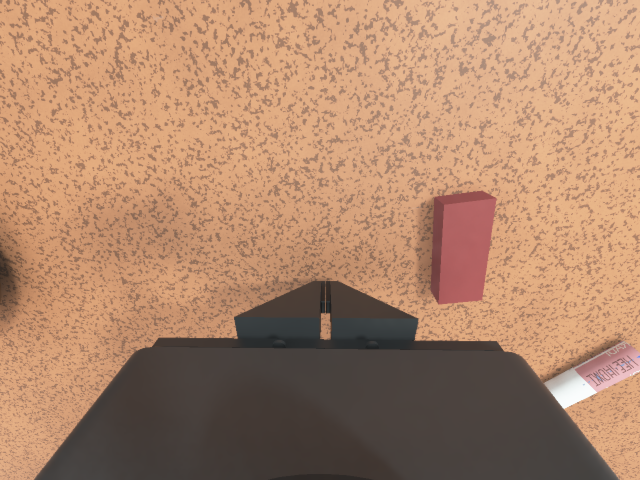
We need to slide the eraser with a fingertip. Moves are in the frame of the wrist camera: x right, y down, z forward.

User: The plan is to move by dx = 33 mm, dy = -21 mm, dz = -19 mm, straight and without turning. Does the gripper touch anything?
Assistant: No
